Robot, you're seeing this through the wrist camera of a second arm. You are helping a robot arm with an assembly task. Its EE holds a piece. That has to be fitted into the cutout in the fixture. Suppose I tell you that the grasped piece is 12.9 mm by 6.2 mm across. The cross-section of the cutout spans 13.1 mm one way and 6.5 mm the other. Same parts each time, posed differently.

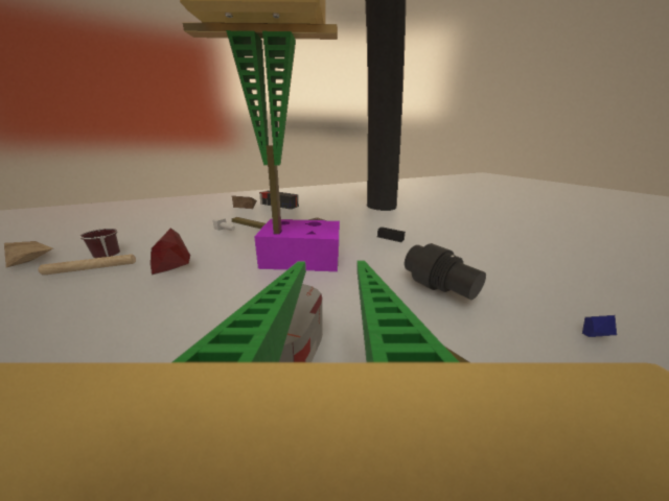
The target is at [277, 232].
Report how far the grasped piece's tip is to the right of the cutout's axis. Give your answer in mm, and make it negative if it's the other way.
0

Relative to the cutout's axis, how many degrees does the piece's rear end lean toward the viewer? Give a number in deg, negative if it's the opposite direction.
0
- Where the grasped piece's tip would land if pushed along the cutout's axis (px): [277, 232]
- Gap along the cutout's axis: 0 mm

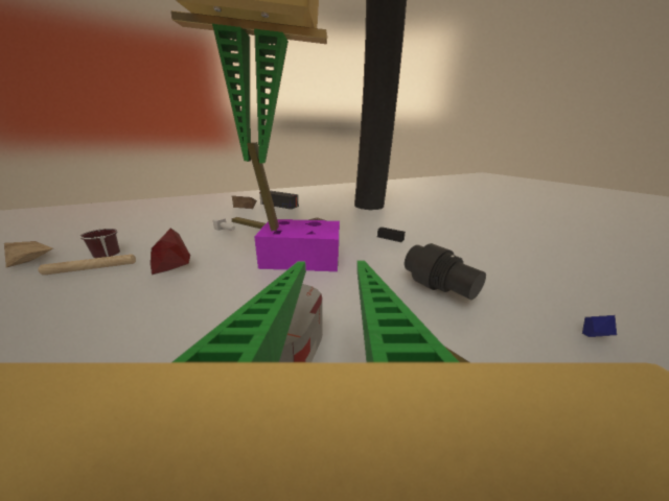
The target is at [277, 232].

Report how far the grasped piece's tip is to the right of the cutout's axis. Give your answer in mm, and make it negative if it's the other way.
-2

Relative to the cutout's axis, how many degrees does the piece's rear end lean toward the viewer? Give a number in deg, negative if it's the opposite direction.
-3
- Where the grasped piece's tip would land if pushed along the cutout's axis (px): [275, 231]
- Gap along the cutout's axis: 3 mm

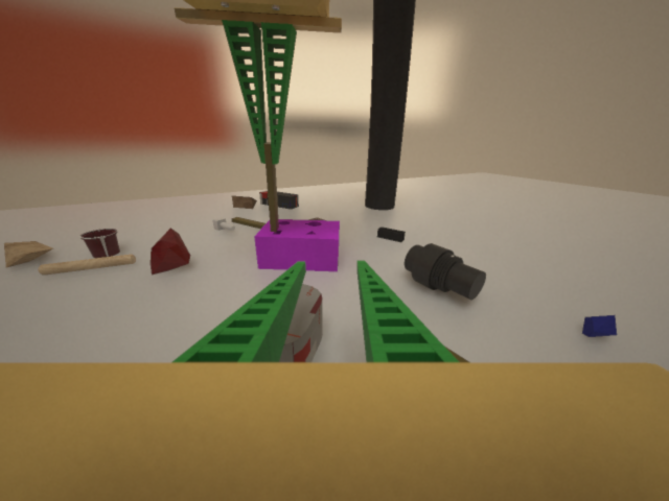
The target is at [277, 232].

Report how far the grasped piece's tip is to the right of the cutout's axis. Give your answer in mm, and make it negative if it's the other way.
-3

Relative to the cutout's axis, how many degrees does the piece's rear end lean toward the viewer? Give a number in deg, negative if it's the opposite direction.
5
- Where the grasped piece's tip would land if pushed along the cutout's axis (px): [275, 231]
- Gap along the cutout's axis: 3 mm

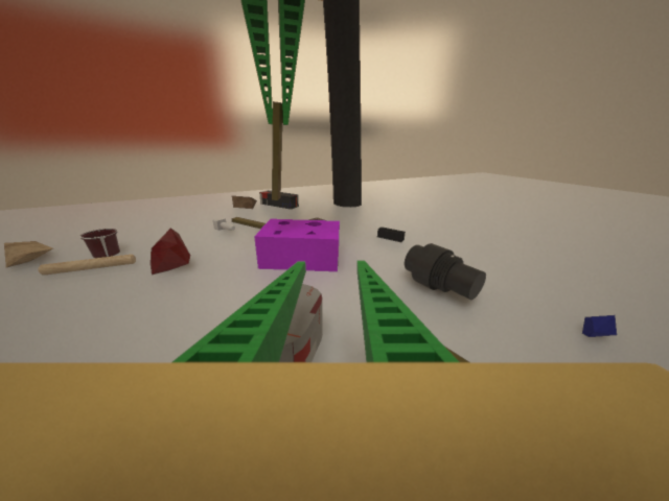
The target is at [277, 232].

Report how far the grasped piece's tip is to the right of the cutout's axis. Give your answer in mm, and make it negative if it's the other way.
1

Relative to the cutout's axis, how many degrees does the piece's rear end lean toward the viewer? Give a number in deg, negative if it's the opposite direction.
5
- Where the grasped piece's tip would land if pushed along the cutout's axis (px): [278, 231]
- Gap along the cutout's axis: 36 mm

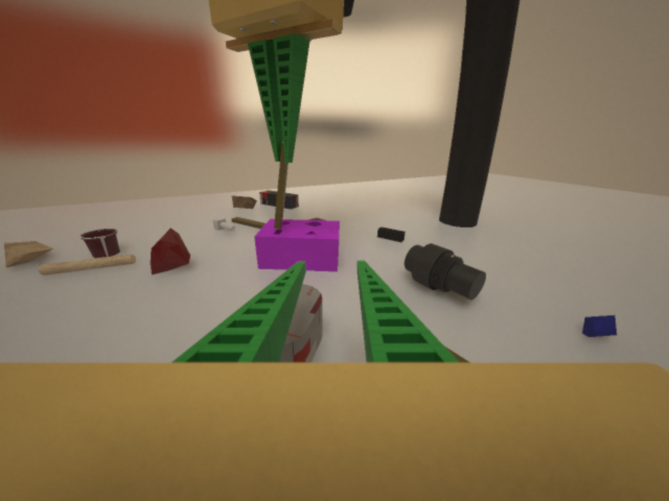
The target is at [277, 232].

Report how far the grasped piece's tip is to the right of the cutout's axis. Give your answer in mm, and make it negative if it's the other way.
1

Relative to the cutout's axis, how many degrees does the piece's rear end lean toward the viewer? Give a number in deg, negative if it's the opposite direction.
-13
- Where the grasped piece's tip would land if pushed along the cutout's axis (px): [278, 231]
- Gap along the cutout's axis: 4 mm

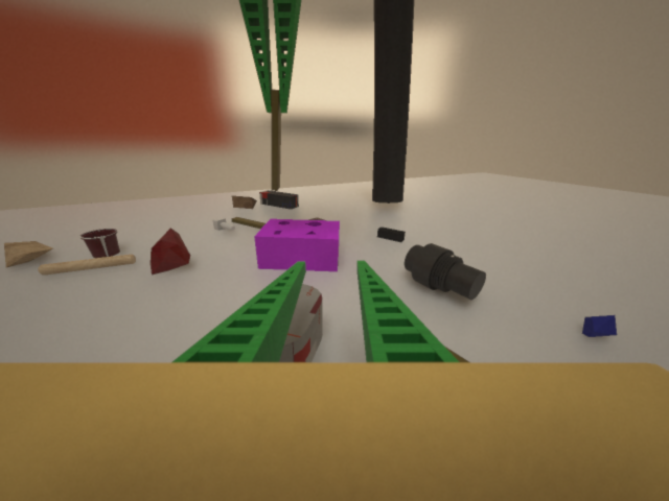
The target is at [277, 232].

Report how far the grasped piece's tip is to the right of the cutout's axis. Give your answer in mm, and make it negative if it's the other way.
1

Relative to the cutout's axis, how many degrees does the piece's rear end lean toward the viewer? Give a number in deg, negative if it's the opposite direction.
8
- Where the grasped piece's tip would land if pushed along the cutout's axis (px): [278, 230]
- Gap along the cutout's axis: 46 mm

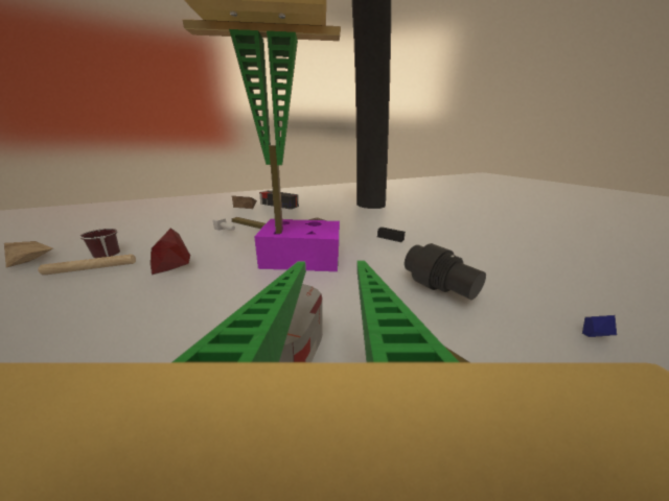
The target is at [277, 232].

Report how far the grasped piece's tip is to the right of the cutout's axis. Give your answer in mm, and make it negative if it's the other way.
2

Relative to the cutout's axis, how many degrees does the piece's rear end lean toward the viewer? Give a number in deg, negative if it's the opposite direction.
0
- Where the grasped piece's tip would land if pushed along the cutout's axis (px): [279, 232]
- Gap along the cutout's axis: 0 mm

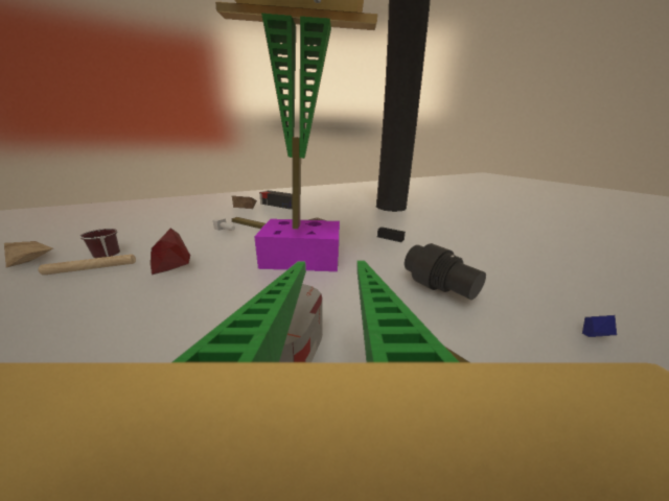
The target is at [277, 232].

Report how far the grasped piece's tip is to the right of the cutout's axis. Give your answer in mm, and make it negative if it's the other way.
20

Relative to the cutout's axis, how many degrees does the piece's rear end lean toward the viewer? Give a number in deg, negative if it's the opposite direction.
1
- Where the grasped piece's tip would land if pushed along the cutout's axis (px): [296, 234]
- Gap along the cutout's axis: 8 mm
